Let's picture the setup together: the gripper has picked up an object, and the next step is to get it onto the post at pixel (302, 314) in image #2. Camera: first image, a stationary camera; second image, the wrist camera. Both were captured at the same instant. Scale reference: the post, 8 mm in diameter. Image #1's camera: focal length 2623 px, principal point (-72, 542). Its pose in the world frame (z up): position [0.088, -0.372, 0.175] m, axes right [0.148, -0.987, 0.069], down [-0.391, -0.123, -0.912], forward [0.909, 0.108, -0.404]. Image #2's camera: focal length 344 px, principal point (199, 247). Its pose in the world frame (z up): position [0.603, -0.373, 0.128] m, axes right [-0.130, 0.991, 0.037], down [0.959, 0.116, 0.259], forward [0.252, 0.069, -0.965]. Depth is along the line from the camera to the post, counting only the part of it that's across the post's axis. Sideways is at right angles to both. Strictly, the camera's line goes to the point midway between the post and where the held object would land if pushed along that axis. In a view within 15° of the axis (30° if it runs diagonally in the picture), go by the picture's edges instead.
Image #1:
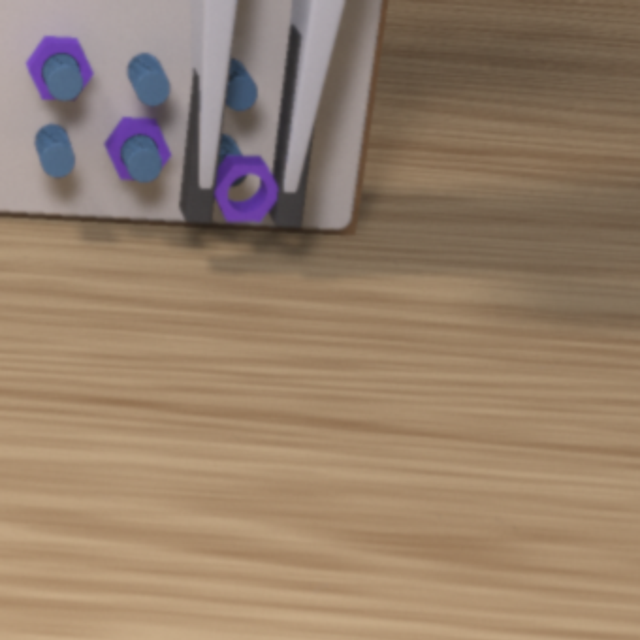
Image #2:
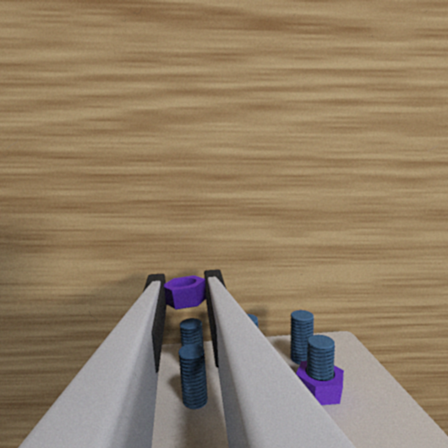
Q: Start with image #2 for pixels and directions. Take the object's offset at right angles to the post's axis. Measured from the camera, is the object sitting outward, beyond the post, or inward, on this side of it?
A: Inward

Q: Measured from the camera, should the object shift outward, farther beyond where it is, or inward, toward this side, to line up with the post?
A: Outward

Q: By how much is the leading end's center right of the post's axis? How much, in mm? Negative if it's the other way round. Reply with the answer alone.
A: -39

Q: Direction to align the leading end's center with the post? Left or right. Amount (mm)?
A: Right, 39 mm

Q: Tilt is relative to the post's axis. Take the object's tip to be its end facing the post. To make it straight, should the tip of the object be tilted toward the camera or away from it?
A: The tip should be tilted 3° away from the camera.

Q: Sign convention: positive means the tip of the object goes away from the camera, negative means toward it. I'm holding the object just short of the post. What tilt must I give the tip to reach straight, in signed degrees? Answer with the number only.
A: 3

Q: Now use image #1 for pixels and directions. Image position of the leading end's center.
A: (240, 182)

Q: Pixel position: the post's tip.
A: (58, 161)

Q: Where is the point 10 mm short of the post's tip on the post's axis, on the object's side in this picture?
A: (62, 173)

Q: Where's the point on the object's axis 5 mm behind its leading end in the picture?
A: (245, 190)

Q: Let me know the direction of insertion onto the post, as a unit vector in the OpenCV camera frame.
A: [-0.04, -0.41, 0.91]

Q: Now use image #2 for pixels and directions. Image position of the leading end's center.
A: (186, 301)

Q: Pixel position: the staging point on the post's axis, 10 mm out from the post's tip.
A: (302, 287)

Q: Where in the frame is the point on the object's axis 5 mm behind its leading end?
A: (184, 287)

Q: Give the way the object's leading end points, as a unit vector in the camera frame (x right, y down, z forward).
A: [0.14, 0.97, 0.21]

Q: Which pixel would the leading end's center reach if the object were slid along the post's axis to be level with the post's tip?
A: (188, 322)

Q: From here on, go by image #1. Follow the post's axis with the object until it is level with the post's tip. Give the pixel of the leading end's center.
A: (234, 172)

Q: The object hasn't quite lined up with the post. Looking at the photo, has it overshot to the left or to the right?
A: It has overshot to the right.

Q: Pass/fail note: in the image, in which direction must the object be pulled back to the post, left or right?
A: Left
